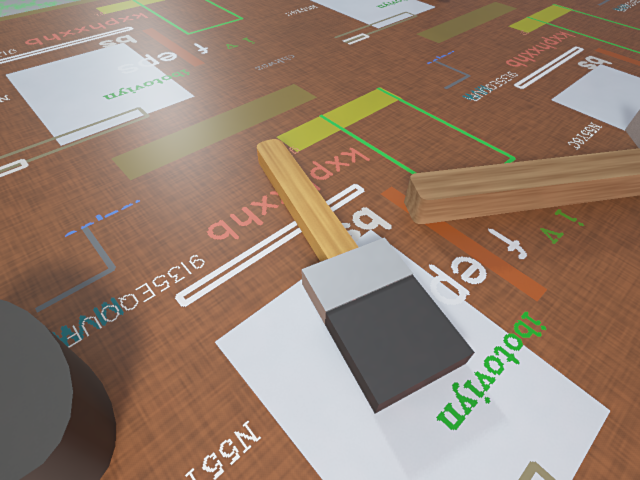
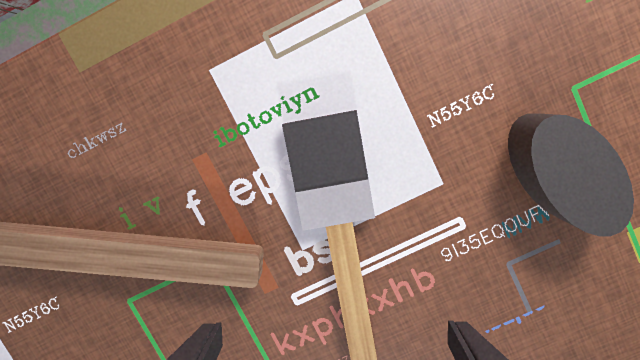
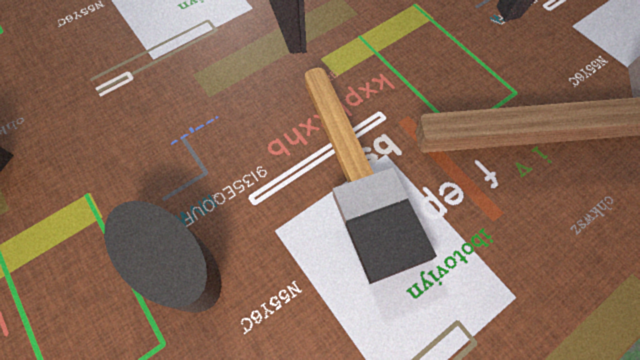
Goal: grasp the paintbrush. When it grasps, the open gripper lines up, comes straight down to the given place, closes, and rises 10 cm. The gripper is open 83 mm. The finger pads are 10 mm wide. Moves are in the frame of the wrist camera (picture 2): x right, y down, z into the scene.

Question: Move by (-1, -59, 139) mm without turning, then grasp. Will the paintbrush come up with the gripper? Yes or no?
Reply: Yes

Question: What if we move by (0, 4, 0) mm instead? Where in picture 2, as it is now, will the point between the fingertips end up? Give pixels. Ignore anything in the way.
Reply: (334, 343)

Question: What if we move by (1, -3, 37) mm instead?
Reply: (334, 298)

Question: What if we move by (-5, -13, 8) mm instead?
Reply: (321, 291)

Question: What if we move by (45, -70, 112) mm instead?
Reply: (403, 158)
